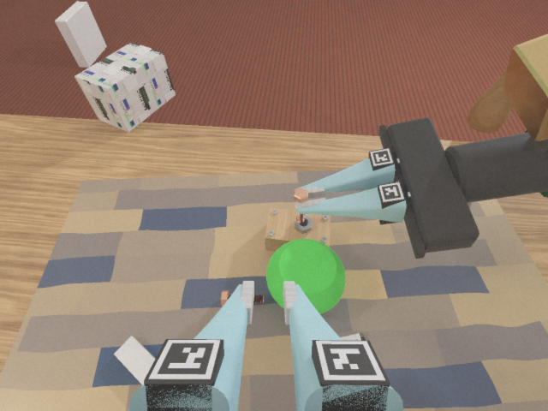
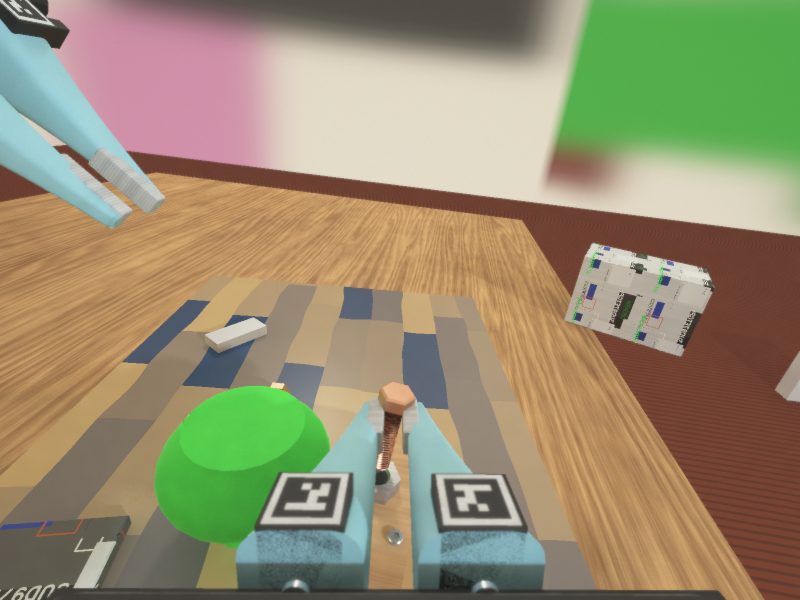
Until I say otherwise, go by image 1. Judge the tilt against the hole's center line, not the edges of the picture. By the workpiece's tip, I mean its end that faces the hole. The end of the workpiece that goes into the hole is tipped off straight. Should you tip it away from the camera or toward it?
away
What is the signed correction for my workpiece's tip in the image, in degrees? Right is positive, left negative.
-3°
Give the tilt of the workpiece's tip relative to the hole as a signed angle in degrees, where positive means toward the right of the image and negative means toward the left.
+3°
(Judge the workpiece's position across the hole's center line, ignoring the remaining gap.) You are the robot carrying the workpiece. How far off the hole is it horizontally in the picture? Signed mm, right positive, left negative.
-3.2 mm
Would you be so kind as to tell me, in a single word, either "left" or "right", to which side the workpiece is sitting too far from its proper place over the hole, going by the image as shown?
left
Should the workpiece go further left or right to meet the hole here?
right
